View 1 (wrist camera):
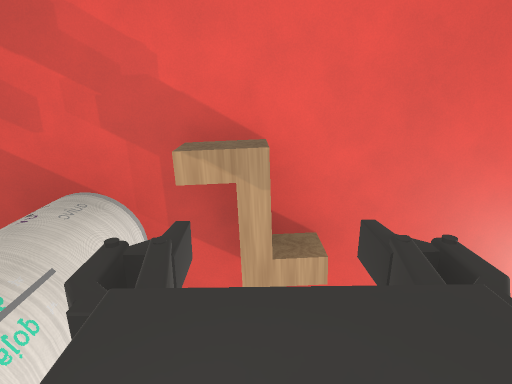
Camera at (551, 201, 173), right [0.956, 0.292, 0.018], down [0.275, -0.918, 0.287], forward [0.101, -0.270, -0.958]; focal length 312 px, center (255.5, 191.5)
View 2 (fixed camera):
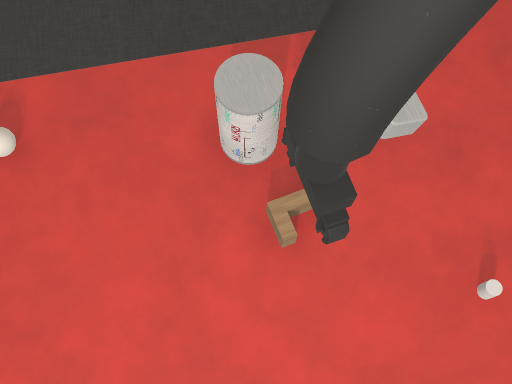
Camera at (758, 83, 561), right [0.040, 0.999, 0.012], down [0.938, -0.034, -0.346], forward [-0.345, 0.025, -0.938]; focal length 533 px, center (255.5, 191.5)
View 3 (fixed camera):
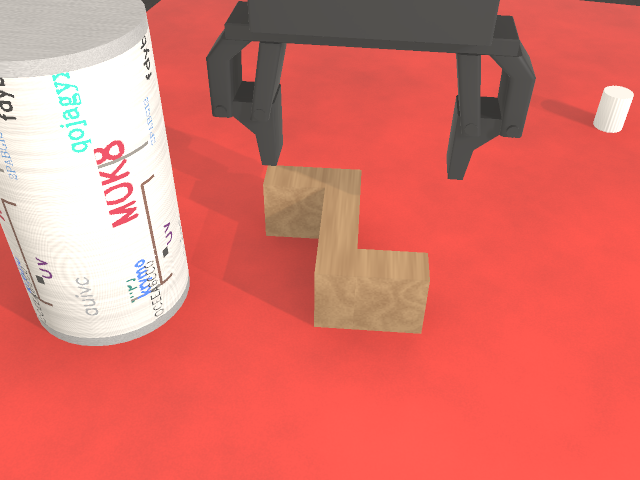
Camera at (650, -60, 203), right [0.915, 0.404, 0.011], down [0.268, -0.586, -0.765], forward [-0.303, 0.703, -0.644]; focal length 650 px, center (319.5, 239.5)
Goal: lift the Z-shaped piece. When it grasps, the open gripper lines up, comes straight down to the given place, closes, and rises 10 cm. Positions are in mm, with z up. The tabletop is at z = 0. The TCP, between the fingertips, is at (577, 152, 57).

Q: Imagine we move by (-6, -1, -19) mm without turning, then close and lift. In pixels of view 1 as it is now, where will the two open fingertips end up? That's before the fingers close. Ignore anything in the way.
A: (185, 220) and (333, 219)

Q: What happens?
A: The fingers miss it, and close on air.
